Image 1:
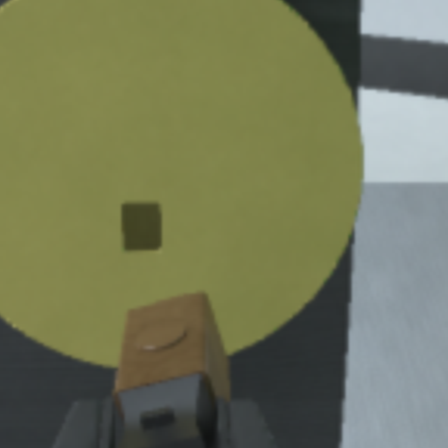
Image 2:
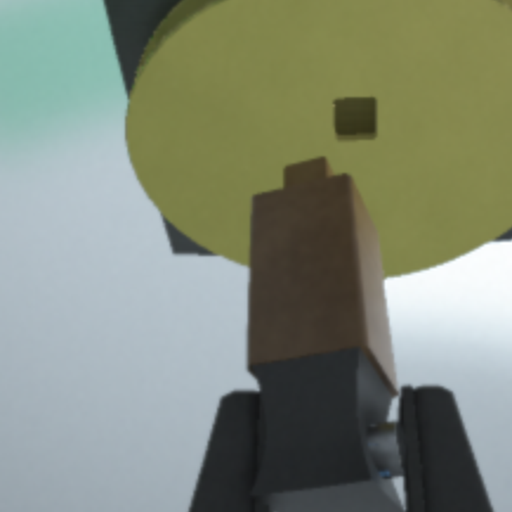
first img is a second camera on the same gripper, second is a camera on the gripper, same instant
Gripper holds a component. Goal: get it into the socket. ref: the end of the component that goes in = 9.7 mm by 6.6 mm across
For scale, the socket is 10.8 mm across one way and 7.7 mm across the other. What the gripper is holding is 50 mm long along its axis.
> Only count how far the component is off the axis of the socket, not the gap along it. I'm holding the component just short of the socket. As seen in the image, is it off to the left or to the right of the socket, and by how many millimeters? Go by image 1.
To the right, 7.2 mm
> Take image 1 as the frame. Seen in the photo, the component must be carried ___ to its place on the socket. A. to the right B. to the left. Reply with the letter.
B
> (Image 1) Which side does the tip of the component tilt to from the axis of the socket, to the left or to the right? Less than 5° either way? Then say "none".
none
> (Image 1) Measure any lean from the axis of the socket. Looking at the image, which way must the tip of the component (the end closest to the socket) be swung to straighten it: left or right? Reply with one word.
left
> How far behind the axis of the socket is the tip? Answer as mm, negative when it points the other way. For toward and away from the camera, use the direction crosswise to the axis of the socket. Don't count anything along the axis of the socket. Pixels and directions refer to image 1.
9.0
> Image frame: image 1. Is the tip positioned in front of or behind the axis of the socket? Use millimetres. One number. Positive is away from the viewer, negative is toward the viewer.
9.0
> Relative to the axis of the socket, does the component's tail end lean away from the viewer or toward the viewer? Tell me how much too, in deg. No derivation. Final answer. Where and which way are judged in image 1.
1° away
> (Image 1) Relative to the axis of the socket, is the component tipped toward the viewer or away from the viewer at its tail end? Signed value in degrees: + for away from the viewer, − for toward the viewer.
1
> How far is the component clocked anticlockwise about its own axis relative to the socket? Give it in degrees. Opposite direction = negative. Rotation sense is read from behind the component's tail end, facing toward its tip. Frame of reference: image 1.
15
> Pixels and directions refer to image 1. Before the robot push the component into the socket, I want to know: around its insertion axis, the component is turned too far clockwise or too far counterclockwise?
Too far counterclockwise
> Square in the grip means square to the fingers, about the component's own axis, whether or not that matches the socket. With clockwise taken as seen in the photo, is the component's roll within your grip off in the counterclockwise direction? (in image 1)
Yes
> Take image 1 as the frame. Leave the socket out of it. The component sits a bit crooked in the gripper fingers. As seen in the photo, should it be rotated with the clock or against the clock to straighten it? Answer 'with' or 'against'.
with
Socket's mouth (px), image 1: (141, 228)
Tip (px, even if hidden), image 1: (178, 319)
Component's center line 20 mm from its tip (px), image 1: (176, 376)
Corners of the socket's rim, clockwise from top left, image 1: (120, 202), (160, 201), (162, 253), (122, 253)
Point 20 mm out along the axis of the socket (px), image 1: (139, 267)
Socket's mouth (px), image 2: (355, 119)
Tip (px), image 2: (314, 180)
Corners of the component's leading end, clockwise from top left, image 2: (283, 165), (325, 155), (344, 195), (304, 204)
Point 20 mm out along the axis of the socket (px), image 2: (361, 205)
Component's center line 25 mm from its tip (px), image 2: (321, 322)
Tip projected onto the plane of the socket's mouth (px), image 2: (314, 82)
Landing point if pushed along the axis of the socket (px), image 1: (177, 270)
